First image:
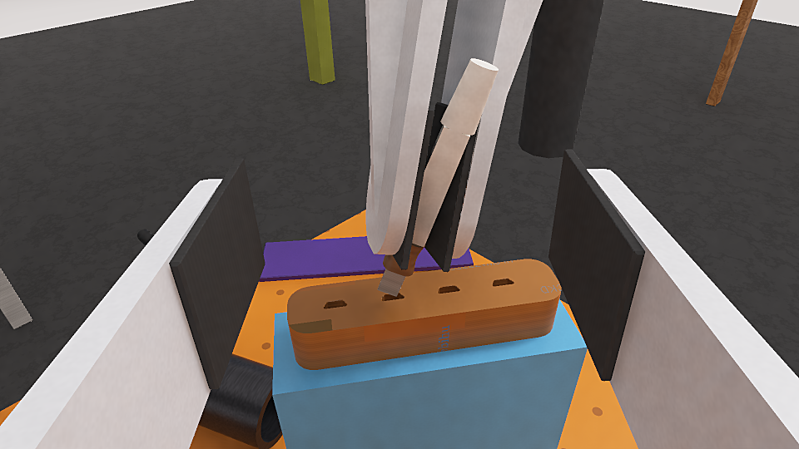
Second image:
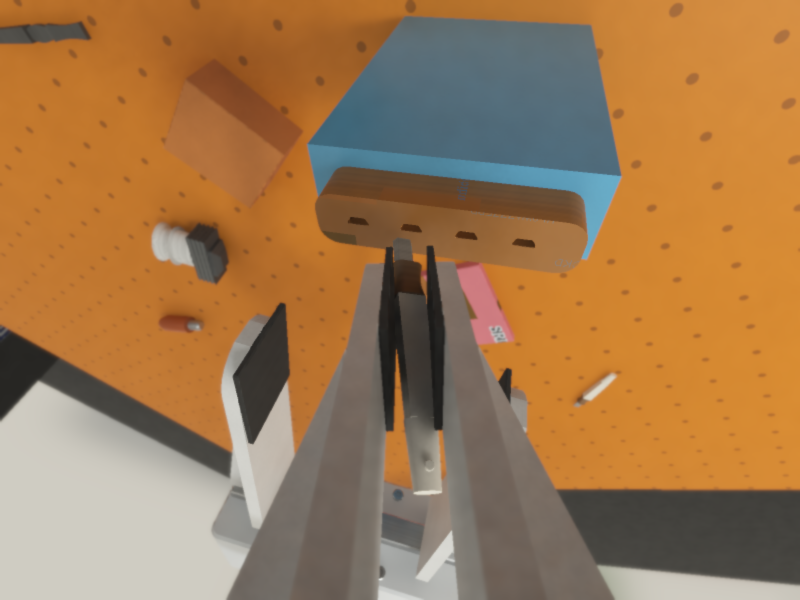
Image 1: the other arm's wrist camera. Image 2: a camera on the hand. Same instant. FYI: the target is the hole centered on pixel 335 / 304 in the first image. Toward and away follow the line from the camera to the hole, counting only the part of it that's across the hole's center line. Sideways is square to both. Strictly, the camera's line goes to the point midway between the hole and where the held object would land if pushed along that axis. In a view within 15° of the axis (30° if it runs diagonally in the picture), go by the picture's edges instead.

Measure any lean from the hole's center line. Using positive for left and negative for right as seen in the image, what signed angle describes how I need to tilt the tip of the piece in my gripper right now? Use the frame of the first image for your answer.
-17°
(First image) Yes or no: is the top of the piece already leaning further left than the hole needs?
no
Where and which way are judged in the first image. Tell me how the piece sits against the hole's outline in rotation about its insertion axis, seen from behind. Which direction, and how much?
Clockwise, 20 degrees
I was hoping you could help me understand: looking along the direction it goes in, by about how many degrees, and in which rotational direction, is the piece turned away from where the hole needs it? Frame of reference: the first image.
20° clockwise
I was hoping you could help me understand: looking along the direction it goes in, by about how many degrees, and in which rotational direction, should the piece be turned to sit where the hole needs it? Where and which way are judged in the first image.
20° counterclockwise
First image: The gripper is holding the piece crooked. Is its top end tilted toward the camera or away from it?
toward
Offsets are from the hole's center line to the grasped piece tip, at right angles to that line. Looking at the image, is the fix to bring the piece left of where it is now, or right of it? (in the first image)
The fix is to bring it left.
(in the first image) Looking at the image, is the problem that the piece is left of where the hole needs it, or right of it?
It's right of it.
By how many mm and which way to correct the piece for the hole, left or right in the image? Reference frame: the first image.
13 mm left
